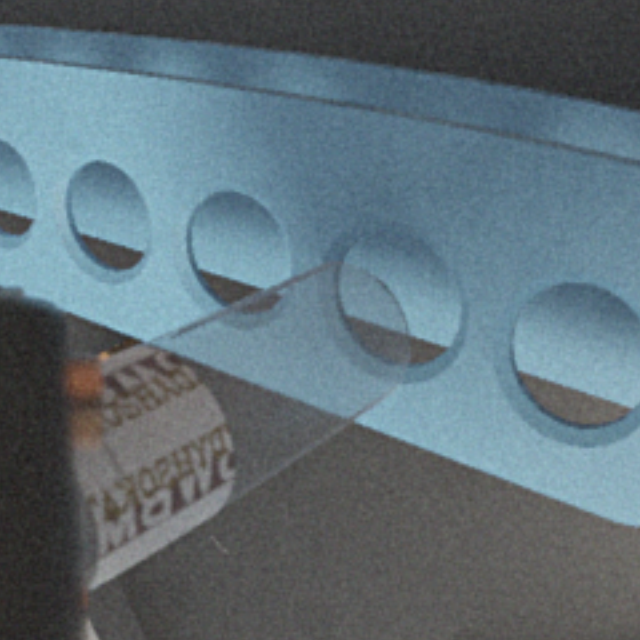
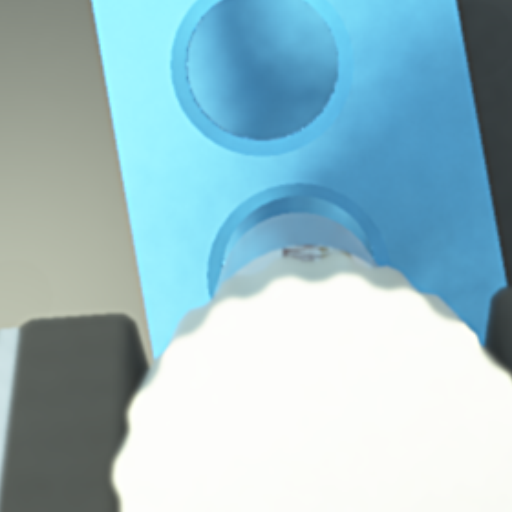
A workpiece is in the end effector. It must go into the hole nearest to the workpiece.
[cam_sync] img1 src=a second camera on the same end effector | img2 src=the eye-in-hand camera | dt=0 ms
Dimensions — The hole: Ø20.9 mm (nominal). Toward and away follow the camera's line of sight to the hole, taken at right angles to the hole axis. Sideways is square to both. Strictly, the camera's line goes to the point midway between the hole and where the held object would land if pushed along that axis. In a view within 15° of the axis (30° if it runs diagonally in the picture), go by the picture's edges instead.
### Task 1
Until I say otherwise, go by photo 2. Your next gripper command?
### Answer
Tilt the workpiece's rear end 4° down in the image, pivoting on its leading end. Then slide it straight in.
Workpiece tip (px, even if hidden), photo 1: (350, 332)
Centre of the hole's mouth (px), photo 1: (390, 304)
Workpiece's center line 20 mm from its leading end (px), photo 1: (260, 383)
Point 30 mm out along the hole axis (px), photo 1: (278, 386)
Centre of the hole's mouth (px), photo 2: (298, 275)
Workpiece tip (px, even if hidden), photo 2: (298, 293)
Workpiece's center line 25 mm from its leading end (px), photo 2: (304, 331)
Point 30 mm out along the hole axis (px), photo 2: (300, 333)
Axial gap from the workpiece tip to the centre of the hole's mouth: 11.8 mm
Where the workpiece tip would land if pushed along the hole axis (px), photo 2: (298, 273)
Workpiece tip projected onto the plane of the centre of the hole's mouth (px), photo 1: (389, 303)
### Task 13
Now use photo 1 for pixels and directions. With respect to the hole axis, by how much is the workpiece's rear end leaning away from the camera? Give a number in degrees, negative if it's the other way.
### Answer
+1
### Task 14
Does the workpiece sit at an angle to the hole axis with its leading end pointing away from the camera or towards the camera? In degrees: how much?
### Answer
1° towards
